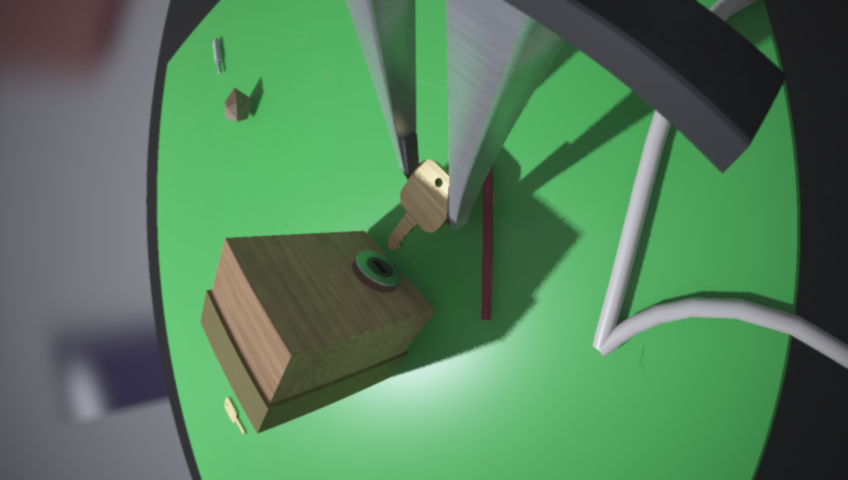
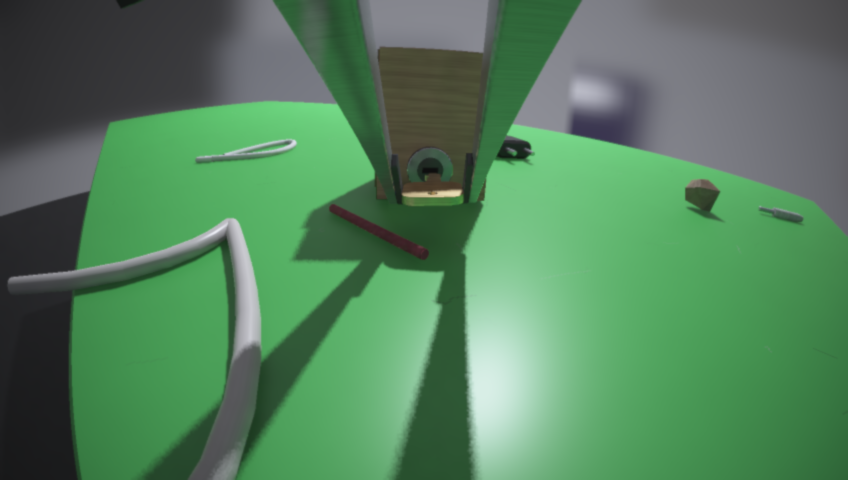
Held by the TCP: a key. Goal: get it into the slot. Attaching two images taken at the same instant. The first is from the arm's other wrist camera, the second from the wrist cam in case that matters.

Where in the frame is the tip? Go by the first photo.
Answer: [391, 248]
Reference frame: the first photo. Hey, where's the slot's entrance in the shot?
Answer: [379, 267]
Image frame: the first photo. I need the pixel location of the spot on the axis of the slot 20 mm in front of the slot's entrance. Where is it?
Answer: [400, 232]
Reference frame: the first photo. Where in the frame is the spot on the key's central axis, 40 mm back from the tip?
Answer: [443, 178]
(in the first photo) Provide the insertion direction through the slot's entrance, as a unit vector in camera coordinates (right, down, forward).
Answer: [-0.49, 0.77, 0.40]
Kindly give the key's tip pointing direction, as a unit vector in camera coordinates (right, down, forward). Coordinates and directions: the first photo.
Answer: [-0.55, 0.70, 0.46]
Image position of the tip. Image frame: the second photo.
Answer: [432, 175]
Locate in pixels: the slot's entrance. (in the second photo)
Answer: [430, 170]
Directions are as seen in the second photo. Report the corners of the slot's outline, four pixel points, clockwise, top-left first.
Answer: [422, 167], [438, 167], [438, 173], [422, 173]
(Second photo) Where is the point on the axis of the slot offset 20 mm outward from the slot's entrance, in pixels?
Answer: [435, 180]
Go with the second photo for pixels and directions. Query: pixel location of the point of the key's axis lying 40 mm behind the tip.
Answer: [432, 199]
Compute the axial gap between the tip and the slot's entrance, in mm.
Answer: 11.5 mm
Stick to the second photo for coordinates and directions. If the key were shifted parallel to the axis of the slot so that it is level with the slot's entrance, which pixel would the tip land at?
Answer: [429, 170]
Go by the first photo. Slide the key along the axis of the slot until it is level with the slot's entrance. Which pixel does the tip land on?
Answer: [380, 267]
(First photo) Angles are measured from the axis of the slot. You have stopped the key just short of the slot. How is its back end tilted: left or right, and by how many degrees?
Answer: Right, 5°
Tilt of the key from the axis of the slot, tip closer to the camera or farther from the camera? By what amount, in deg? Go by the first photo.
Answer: farther, 4°
